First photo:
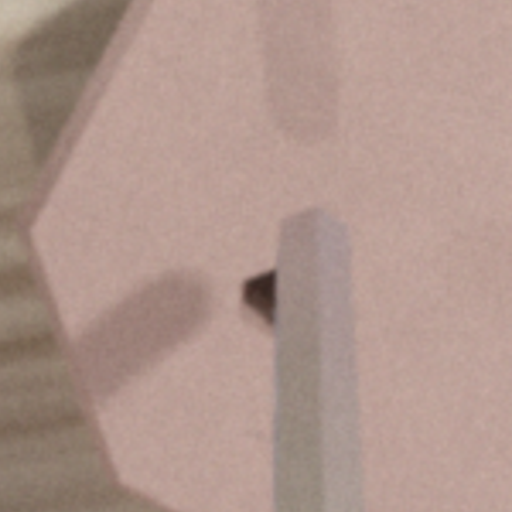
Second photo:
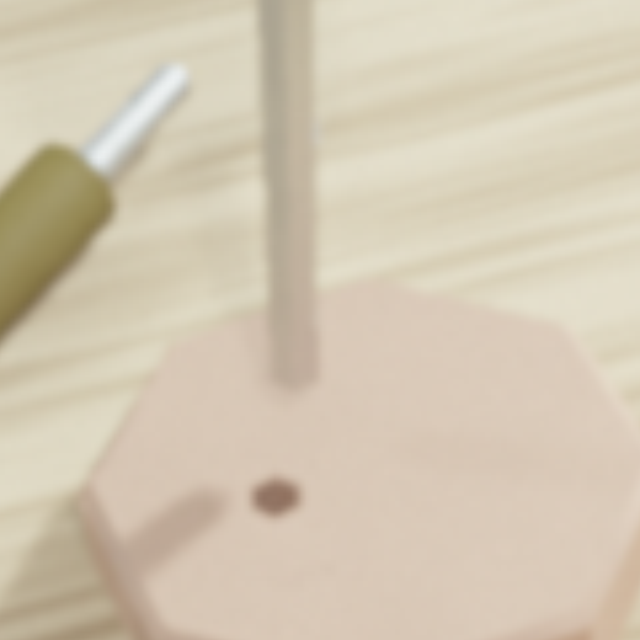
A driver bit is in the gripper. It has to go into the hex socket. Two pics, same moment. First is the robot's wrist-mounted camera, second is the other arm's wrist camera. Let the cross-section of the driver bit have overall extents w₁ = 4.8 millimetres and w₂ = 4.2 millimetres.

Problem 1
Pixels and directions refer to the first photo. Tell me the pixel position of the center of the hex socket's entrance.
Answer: (273, 303)

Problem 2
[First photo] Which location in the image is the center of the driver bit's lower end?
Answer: (312, 239)

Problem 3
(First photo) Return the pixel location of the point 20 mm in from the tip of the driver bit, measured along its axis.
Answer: (315, 393)

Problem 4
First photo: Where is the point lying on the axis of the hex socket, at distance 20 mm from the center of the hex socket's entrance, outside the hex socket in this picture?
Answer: (243, 438)

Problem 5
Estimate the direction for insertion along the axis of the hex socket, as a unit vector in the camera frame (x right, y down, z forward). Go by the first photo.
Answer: [0.06, -0.39, 0.92]

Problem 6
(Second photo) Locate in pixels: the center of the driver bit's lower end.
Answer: (294, 374)

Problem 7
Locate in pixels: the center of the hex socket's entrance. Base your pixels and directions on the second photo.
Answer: (276, 497)

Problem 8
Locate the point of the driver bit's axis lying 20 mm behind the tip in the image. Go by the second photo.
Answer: (290, 188)

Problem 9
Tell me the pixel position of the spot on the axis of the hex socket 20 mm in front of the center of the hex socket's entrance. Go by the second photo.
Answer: (249, 314)

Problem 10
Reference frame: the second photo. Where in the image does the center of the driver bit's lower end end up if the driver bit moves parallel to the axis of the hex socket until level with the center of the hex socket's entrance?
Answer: (302, 434)

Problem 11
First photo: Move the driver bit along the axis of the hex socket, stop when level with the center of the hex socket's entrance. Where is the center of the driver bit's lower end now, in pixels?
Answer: (320, 201)

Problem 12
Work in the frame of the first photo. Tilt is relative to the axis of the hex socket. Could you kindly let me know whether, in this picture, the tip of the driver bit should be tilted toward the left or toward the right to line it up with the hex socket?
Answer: The tip should be tilted toward the right.

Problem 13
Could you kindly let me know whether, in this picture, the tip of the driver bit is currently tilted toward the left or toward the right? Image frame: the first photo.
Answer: The tip is tilted toward the left.

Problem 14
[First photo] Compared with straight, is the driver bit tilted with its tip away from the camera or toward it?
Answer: It's tilted with its tip toward the camera.

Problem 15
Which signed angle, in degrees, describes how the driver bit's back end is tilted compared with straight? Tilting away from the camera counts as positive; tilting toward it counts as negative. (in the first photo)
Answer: +2°

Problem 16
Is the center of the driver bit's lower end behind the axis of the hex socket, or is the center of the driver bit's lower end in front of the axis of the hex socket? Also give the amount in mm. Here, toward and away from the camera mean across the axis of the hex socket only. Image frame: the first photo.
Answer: 7.5 mm in front

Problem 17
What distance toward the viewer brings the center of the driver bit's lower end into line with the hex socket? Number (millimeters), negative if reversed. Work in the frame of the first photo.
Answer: -7.5

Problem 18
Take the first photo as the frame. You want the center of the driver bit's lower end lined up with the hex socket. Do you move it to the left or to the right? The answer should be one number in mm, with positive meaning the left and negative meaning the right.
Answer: 1.5

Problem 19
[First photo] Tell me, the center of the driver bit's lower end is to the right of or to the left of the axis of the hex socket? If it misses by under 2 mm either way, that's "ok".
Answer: ok

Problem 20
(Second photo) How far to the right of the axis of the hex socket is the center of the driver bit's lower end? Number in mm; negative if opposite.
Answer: 3.0

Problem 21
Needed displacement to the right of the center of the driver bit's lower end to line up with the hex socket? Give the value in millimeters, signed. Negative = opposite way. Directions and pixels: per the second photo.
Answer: -3.0
